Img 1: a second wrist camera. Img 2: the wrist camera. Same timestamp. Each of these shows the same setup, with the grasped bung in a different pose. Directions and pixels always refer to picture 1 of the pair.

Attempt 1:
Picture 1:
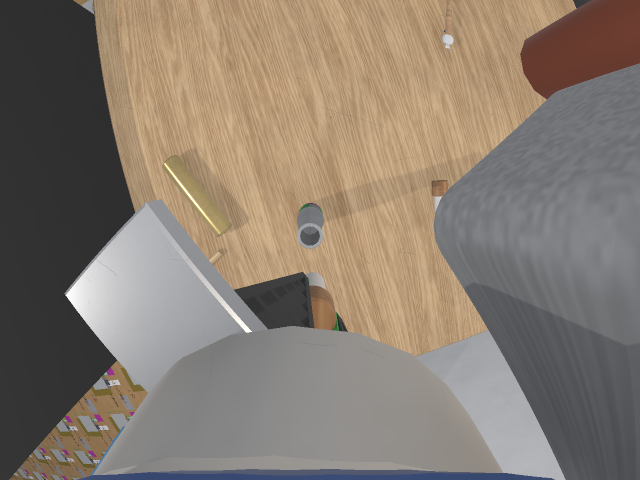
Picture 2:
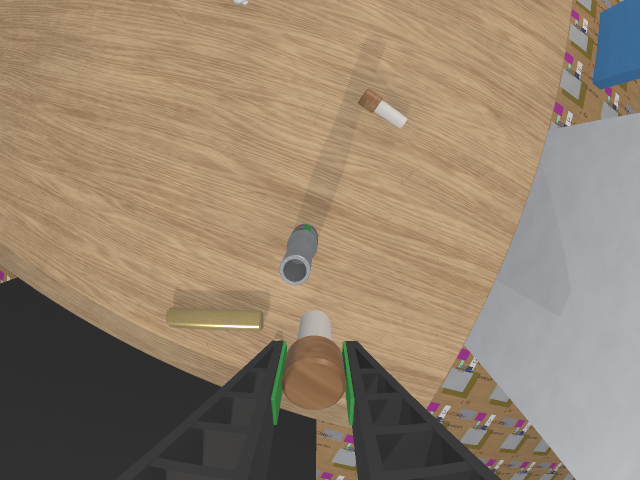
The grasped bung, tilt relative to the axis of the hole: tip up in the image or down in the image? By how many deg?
0°
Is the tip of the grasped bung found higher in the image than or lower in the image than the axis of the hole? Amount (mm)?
14 mm lower
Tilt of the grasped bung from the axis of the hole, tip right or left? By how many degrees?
0°
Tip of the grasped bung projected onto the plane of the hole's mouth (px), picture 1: (312, 256)

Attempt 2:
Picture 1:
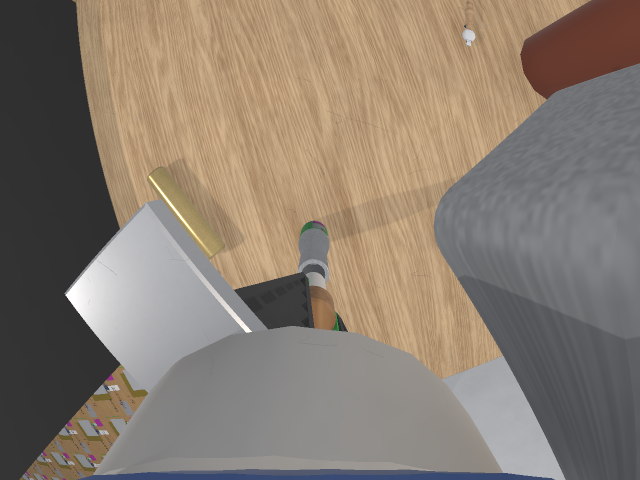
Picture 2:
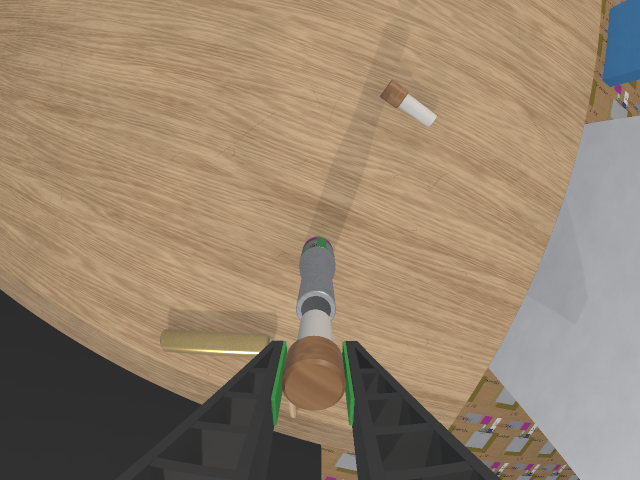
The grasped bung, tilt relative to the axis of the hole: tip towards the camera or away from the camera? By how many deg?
0°
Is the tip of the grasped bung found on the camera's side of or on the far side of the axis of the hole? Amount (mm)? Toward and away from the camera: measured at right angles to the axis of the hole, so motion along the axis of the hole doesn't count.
0 mm
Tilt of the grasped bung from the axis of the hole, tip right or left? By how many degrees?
0°
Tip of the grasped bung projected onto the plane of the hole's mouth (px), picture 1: (313, 274)

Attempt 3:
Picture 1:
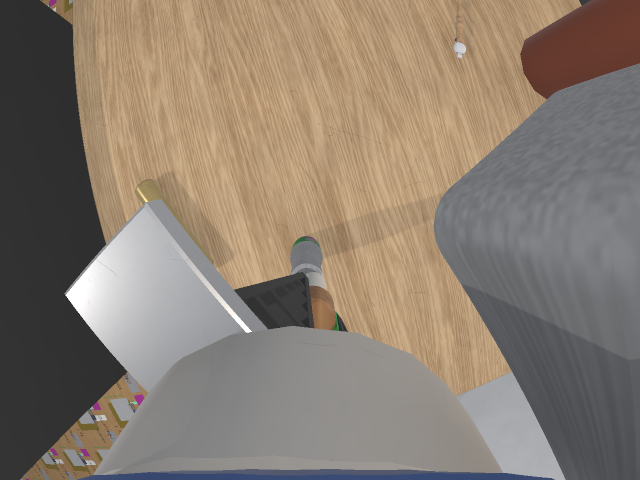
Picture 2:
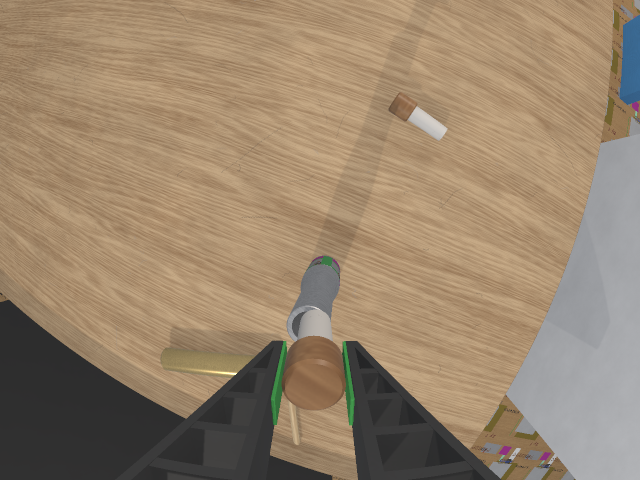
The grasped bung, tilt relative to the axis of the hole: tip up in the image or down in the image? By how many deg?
6° up
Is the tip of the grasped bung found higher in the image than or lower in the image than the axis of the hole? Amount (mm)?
1 mm lower
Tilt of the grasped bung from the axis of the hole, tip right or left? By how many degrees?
2° right
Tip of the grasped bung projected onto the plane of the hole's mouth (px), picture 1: (313, 283)
